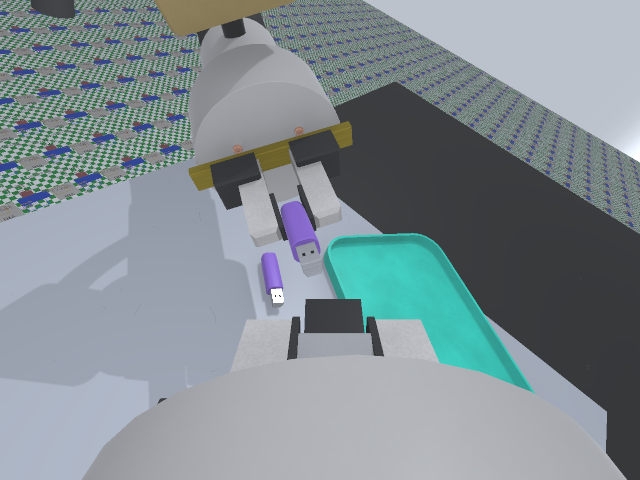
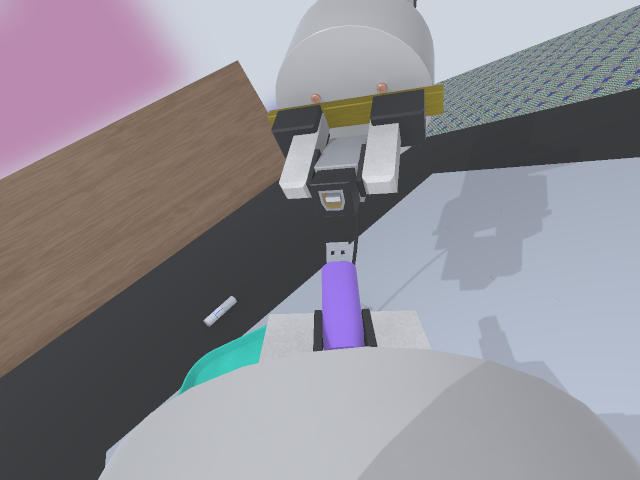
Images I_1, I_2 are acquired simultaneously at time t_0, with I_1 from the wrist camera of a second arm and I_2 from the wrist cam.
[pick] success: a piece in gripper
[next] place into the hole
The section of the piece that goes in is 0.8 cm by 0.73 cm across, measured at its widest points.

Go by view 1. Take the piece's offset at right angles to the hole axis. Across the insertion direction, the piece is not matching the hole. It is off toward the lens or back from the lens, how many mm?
Back from the lens, 5.8 mm.

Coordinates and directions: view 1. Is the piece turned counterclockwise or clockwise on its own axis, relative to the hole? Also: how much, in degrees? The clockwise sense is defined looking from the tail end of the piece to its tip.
clockwise, 9 degrees

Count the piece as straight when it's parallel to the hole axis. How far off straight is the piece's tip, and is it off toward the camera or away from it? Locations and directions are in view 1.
6°, toward the camera

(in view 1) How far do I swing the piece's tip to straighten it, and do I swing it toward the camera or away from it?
6°, away from the camera

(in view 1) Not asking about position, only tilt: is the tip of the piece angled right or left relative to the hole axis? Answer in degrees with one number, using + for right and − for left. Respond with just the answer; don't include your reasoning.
14

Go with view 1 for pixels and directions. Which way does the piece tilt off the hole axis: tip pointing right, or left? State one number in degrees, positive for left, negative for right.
-14
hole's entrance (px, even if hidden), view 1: x=332, y=313
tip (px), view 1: x=313, y=269
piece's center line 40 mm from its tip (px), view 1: x=293, y=216
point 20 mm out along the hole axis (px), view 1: x=331, y=268
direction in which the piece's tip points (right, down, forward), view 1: [0.25, 0.57, -0.78]
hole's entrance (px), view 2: x=332, y=200
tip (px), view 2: x=337, y=249
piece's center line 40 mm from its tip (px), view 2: x=343, y=345
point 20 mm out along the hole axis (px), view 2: x=320, y=228
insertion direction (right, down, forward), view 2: [0.25, -0.61, 0.75]
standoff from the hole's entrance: 25.3 mm
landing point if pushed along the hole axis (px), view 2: x=350, y=211
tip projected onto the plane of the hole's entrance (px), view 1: x=311, y=324

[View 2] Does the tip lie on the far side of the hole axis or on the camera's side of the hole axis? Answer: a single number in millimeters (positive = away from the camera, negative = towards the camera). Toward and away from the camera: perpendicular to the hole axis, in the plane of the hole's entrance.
2.0

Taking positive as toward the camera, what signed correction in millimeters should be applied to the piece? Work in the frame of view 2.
+2.0 mm

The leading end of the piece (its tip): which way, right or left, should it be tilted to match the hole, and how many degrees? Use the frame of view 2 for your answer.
Right, 15°
